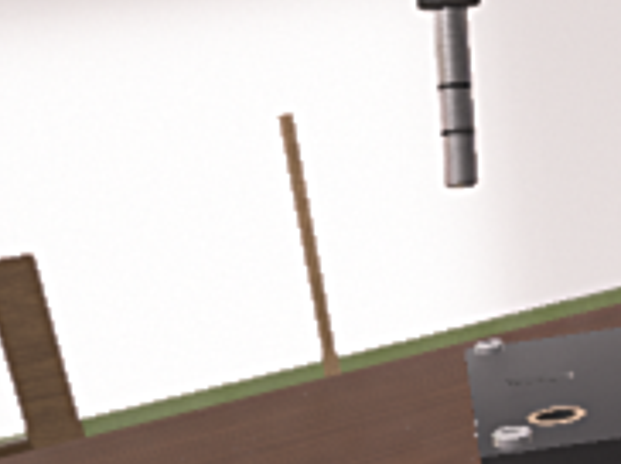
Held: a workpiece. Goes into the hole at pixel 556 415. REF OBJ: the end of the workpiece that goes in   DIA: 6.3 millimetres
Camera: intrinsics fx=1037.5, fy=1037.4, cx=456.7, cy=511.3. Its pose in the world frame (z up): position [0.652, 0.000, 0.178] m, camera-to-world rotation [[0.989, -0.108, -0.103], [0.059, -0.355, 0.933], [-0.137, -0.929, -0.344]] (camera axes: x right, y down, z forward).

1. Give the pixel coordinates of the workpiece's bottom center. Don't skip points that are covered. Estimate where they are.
(461, 188)
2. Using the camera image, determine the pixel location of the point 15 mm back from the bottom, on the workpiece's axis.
(455, 99)
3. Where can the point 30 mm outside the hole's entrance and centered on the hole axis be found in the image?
(536, 233)
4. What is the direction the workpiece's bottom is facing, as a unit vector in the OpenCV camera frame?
[0.07, 0.96, 0.28]
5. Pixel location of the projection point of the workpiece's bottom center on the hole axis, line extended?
(531, 188)
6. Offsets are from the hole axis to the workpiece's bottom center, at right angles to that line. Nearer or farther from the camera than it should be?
farther
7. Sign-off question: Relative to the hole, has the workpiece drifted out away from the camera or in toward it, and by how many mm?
Out away from the camera, 25.3 mm
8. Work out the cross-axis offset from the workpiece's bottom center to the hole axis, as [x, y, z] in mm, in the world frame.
[12.4, -24.9, 0.0]
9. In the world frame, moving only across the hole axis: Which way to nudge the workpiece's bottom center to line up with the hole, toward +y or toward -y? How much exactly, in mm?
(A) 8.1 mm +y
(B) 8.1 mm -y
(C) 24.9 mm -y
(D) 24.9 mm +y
C
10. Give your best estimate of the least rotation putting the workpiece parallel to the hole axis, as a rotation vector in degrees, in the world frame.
[4, -3, 0]
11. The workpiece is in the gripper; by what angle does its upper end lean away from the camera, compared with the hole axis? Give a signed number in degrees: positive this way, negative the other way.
4
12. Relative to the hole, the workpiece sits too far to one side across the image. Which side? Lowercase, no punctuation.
left
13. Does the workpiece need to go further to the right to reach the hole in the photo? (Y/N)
Y
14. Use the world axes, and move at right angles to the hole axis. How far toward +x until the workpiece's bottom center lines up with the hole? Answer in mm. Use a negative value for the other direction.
12.4
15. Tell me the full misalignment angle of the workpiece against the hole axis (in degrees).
5
